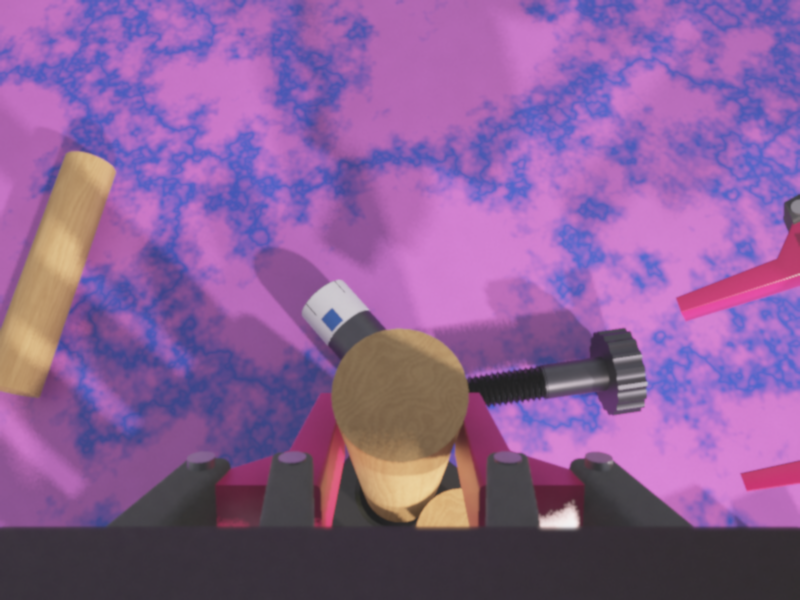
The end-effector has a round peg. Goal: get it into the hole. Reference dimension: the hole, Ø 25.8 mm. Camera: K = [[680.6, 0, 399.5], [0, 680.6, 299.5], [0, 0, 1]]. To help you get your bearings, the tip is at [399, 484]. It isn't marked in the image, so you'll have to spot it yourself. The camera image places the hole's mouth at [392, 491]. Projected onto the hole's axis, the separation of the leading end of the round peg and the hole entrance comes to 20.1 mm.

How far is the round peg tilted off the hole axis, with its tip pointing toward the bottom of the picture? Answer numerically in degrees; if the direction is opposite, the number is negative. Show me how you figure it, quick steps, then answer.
Tip at [399, 484]
50 mm back along its center line: [399, 459]
If it were straight, that would be at [382, 460]
The difference has a component of 0.2 px toward the top of the picture
At about 3.56 px/mm, that's 0.2 / 3.56 = 0.1 mm
Its back end leans asin(0.1 / 50) = 0° that way
Final answer: 0

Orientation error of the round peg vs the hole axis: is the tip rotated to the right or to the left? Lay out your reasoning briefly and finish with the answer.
Tip at [399, 484]
50 mm back along its center line: [399, 459]
If it were straight, that would be at [382, 460]
The difference has a component of 17.4 px to the right
At about 3.5 px/mm, that's 17.4 / 3.5 = 5.0 mm
Its back end leans asin(5.0 / 50) = 6° that way, so its tip points to the left
Final answer: Left

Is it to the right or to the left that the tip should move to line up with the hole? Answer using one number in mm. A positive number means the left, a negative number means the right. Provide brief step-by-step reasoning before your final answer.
Tip at [399, 484], hole at [392, 491]
Gap along the axis ≈ 20.1 mm
Pushed straight in, it lands at [405, 491]
Its miss has a component of 12.8 px to the right
Scale that way ≈ 2.62 px/mm
Offset = 12.8 / 2.62 = 4.9 mm
Final answer: 4.9

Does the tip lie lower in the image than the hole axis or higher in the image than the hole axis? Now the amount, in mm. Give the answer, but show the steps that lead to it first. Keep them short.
Tip at [399, 484], hole at [392, 491]
Gap along the axis ≈ 20.1 mm
Pushed straight in, it lands at [405, 491]
Its miss has a component of 0.6 px toward the bottom of the picture
Scale that way ≈ 2.72 px/mm
Offset = 0.6 / 2.72 = 0.2 mm
Final answer: Lower, 0.2 mm

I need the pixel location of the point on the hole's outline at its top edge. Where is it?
[392, 456]

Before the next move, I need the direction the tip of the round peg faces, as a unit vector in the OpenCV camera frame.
[0.00, 0.39, 0.92]

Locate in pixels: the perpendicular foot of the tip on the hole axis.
[386, 483]
